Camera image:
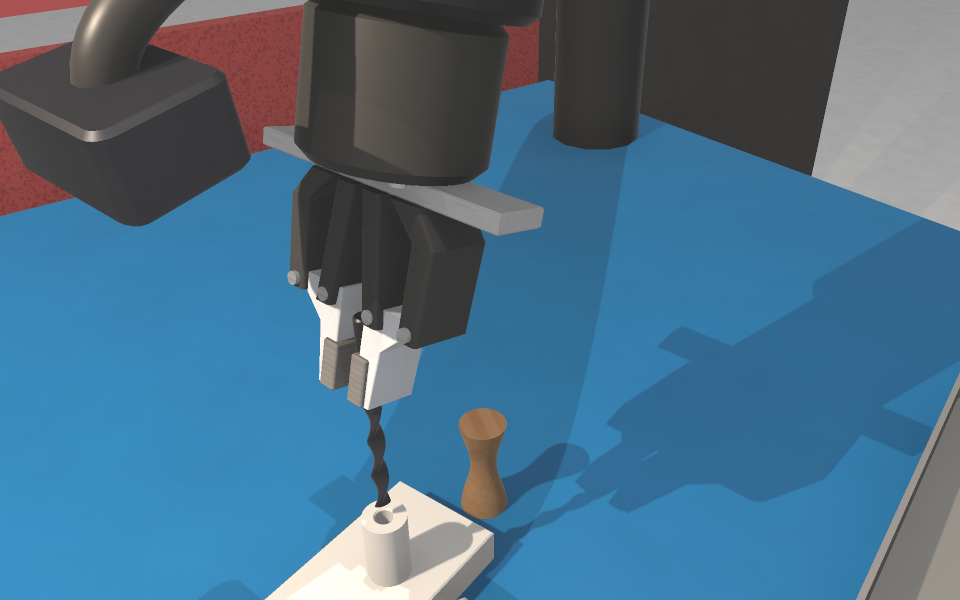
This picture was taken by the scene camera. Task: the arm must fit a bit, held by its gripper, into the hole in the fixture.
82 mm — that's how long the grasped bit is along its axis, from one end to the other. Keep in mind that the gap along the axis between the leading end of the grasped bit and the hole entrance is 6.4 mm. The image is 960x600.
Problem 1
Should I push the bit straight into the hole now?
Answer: Yes. It's lined up and straight, so guide it straight in.
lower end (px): (382, 503)
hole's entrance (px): (384, 516)
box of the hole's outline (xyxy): [374, 509, 393, 523]
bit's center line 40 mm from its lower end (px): (373, 418)
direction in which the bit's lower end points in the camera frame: [0.02, 0.85, 0.53]
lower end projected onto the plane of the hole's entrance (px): (384, 515)
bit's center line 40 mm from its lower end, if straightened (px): (373, 418)
